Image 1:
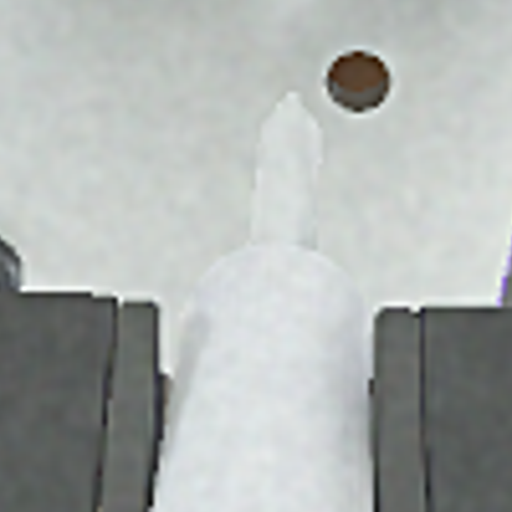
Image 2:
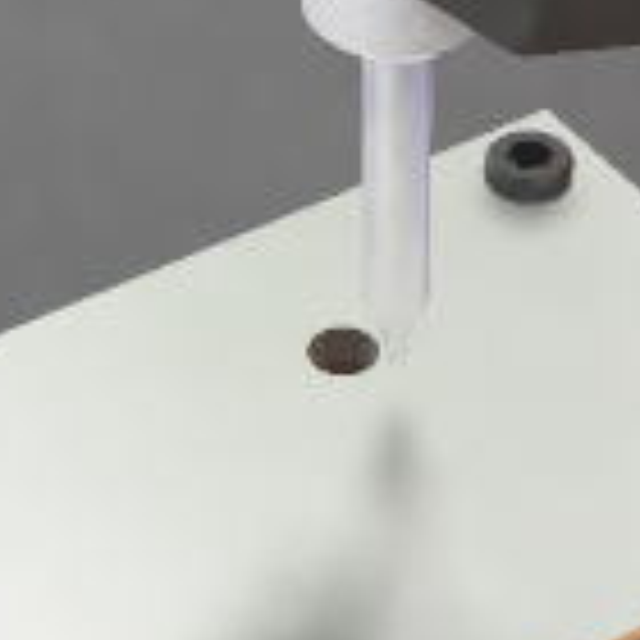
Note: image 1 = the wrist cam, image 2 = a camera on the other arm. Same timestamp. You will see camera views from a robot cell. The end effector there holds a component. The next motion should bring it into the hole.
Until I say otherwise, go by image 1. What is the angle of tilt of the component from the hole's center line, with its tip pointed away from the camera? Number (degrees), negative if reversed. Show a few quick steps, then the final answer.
Tip at (293, 95)
30 mm back along its center line: (274, 359)
If it were straight, that would be at (291, 383)
The difference has a component of 23.8 px towards the camera
At about 17.39 px/mm, that's 23.8 / 17.39 = 1.4 mm
Its tail end leans asin(1.4 / 30) = 3° that way, so its tip points away from the camera
So: 3
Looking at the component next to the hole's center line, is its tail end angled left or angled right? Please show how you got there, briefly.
Tip at (293, 95)
30 mm back along its center line: (274, 359)
If it were straight, that would be at (291, 383)
The difference has a component of 16.9 px left
At about 19.42 px/mm, that's 16.9 / 19.42 = 0.9 mm
Its tail end leans asin(0.9 / 30) = 2° that way, so its tip points right
So: Left
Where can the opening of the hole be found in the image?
(358, 81)
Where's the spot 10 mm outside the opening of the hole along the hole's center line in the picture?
(363, 160)
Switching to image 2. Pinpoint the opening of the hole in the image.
(343, 351)
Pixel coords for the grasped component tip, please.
(396, 364)
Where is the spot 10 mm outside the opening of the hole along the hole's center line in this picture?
(343, 223)
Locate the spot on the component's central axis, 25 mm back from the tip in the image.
(396, 35)
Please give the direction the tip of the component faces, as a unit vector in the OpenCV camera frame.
[0.01, 0.74, 0.68]
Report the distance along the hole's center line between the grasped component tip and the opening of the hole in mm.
1.7 mm
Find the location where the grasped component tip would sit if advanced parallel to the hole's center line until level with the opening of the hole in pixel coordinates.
(396, 385)
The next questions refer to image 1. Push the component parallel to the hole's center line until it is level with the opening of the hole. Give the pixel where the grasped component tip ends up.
(293, 82)
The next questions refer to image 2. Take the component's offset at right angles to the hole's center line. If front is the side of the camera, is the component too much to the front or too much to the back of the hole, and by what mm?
Too much to the front, 3.0 mm.
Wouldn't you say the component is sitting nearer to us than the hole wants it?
Yes
